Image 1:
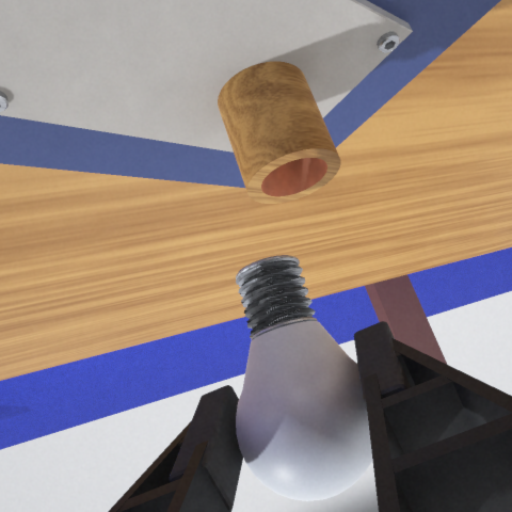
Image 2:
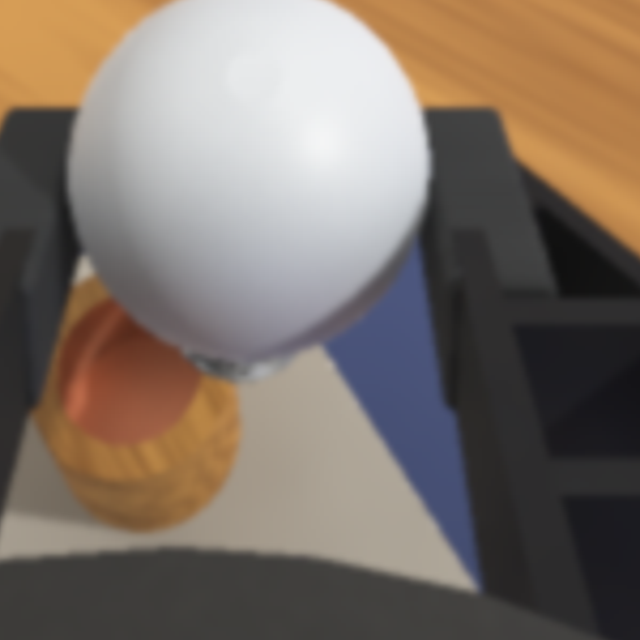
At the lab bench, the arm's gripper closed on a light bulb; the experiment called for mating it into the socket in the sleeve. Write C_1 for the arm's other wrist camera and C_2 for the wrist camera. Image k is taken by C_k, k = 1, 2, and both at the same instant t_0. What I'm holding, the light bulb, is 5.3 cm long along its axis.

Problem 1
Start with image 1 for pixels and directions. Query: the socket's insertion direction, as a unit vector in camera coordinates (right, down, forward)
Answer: [-0.34, -0.87, 0.36]
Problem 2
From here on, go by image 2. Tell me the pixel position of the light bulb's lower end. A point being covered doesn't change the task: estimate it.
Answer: [242, 306]
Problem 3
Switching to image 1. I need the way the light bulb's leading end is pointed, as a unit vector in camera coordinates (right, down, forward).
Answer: [-0.29, -0.89, 0.36]
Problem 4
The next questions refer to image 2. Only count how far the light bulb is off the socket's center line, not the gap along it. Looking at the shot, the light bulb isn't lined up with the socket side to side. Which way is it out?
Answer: Right
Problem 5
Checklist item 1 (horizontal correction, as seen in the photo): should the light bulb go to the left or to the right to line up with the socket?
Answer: Left
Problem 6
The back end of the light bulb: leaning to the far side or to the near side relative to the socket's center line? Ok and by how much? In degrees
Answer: 1° to the near side
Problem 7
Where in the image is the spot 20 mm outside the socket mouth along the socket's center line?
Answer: [112, 308]
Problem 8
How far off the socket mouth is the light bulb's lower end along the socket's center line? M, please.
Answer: 0.0196 m
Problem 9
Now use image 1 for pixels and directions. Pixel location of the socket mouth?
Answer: [294, 178]
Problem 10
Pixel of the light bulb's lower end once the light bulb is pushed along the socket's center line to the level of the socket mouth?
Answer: [244, 201]
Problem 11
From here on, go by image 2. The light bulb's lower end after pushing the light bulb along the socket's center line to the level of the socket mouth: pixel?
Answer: [247, 362]
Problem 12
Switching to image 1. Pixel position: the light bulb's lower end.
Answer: [267, 268]
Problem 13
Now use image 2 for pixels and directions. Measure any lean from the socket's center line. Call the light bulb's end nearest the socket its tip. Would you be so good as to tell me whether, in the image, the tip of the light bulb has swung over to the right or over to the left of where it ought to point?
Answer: It has swung 3° over to the left.
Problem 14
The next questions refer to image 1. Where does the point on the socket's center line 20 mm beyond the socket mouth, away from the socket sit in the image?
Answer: [320, 245]
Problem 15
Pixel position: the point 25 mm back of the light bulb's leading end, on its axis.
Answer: [294, 366]
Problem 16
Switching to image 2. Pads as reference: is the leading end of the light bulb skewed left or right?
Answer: Left
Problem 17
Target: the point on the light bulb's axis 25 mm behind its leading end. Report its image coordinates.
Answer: [246, 217]
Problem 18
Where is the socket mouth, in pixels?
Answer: [130, 365]
